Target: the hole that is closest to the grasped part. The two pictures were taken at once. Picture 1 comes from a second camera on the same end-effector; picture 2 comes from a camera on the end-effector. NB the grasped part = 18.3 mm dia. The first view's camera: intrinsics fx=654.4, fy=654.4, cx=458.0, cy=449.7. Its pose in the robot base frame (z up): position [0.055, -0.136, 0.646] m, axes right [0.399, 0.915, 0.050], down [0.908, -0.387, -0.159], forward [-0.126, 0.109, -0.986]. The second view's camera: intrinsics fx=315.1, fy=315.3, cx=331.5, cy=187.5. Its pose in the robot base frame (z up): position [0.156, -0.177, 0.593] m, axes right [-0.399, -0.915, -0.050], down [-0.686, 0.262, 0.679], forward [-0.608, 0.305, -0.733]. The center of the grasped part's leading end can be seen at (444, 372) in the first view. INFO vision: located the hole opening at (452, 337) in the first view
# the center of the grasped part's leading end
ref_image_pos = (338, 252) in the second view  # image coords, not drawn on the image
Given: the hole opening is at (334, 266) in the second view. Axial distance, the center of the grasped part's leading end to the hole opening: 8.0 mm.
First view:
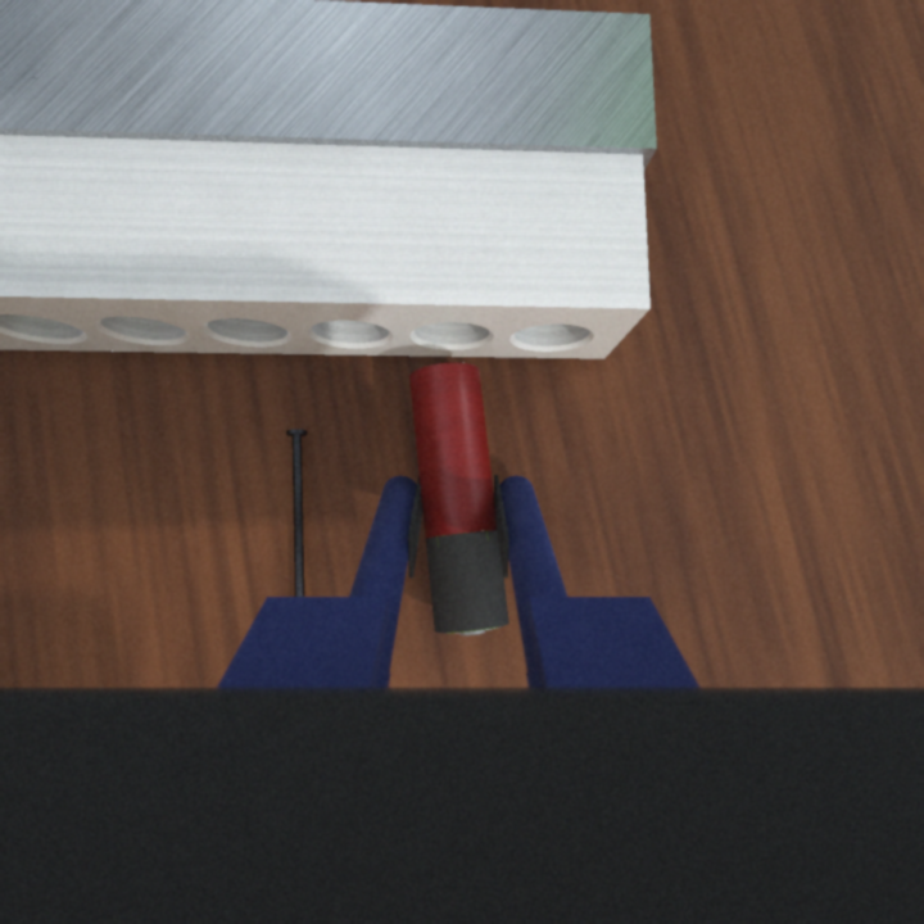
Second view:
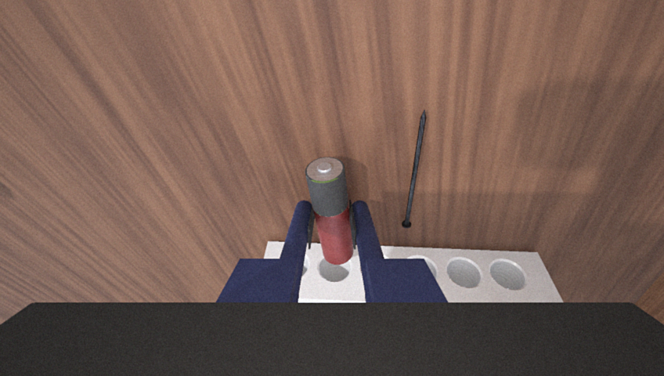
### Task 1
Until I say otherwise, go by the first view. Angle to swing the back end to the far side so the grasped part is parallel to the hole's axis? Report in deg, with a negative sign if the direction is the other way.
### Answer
0.6

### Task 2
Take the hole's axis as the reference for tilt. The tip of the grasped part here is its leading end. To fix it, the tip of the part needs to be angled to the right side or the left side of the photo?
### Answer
It needs to be angled to the right side.

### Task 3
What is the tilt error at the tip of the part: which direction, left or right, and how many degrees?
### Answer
Left, 6.2°

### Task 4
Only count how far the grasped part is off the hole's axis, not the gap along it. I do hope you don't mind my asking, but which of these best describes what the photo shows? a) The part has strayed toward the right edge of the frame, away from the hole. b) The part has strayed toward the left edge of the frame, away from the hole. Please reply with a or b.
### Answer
b

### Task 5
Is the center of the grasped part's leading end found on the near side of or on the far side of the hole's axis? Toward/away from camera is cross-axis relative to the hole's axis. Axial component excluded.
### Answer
far side
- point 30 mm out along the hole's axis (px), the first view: (451, 453)
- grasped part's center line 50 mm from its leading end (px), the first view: (465, 566)
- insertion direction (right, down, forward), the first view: [0.00, -0.99, 0.16]
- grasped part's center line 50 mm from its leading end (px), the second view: (328, 192)
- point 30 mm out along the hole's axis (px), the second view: (335, 234)
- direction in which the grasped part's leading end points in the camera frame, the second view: [0.11, 0.72, 0.68]
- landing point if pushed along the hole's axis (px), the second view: (338, 259)
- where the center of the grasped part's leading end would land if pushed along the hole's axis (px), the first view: (444, 342)

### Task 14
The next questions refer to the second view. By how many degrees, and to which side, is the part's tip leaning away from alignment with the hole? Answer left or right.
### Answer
6.2 degrees, right

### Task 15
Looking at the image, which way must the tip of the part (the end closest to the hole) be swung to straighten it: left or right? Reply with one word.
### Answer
left
